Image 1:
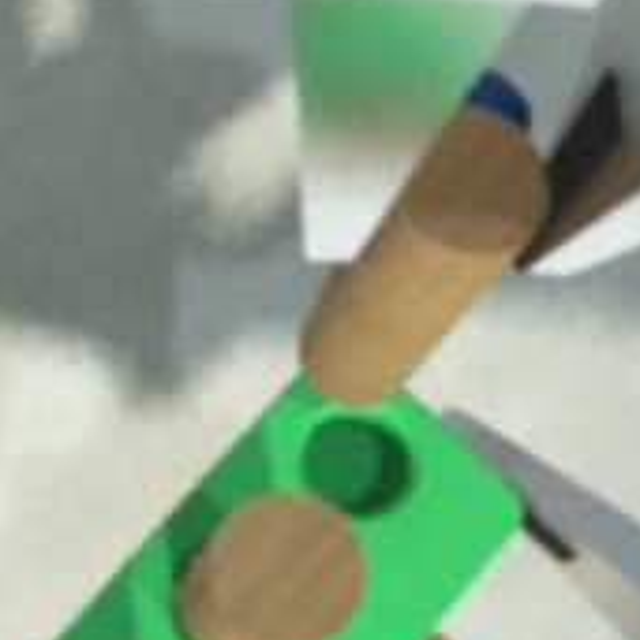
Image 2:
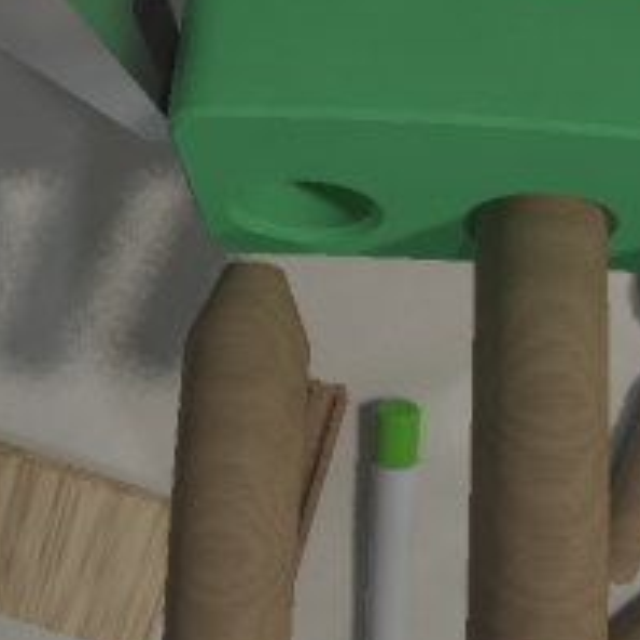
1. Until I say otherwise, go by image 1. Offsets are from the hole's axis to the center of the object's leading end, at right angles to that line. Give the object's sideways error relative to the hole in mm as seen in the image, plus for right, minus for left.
-3.0 mm
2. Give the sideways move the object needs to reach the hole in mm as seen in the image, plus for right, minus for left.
+3.0 mm
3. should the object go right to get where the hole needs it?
yes
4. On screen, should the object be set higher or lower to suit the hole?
lower
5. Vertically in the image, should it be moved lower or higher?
Lower
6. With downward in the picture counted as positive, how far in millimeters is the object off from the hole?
-11.4 mm
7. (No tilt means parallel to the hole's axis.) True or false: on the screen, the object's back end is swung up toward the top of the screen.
True
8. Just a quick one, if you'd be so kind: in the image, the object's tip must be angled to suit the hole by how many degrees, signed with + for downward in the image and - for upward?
-2°
